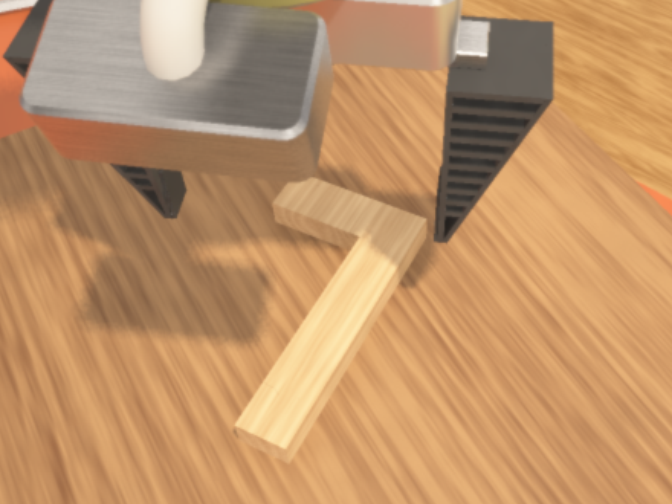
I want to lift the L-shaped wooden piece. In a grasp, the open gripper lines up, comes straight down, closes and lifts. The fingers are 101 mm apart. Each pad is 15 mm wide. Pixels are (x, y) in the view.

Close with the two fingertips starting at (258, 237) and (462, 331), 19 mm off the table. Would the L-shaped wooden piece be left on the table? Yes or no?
Yes
